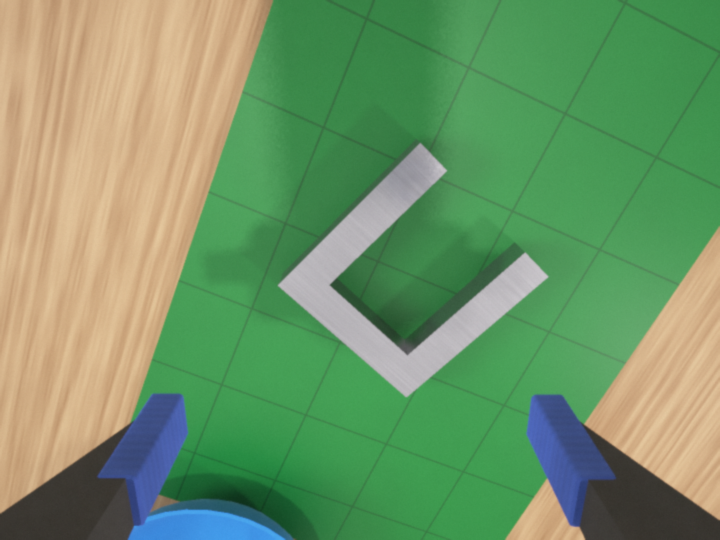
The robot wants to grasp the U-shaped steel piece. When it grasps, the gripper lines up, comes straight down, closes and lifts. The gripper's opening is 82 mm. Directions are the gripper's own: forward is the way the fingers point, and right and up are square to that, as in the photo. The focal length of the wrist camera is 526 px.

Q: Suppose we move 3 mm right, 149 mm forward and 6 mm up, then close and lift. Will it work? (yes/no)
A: no

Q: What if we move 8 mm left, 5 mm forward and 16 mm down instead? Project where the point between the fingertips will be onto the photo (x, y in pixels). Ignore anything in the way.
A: [328, 455]
